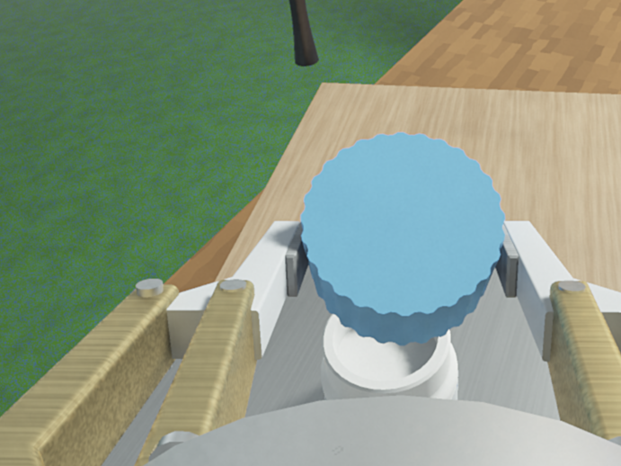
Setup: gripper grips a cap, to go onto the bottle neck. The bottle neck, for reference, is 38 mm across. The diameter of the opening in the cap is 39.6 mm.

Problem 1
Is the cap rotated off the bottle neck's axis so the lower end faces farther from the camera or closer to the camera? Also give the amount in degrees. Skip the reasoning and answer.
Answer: 22° farther
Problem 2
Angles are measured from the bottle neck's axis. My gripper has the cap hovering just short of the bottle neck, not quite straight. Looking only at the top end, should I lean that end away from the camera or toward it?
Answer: Away from the camera.
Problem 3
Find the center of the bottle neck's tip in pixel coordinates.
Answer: (385, 335)
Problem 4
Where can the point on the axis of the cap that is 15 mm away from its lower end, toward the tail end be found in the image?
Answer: (401, 230)
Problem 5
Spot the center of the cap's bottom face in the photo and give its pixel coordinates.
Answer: (400, 256)
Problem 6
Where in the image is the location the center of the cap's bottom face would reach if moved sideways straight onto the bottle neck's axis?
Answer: (375, 243)
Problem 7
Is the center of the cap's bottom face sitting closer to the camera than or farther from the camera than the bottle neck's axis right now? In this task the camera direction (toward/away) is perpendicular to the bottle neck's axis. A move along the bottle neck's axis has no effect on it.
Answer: closer
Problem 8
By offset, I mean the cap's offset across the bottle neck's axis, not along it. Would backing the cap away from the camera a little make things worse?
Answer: No
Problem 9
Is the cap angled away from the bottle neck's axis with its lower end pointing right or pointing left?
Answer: left
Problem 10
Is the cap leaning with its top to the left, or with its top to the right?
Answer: Top to the right
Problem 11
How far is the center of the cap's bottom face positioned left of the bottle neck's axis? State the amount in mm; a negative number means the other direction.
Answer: -6
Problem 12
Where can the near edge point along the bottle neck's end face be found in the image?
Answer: (389, 389)
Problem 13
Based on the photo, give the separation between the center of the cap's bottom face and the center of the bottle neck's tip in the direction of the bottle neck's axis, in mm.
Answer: 37
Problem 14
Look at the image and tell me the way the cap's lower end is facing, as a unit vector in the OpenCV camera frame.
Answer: [0.00, 0.48, 0.88]
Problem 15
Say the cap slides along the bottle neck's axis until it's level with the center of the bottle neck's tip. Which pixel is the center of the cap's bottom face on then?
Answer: (406, 349)
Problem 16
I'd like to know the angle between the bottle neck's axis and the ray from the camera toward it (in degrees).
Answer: 38
